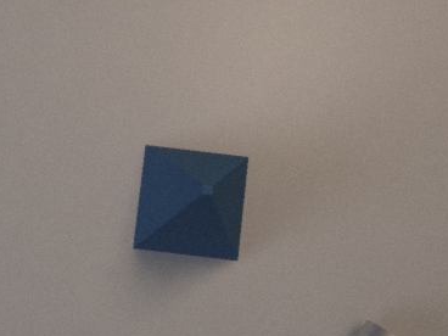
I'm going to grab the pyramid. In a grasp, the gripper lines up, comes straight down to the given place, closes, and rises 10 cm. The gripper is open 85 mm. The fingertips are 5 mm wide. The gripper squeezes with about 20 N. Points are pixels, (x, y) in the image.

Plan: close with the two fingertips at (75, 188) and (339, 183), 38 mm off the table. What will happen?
It's held firmly, and lifts cleanly.
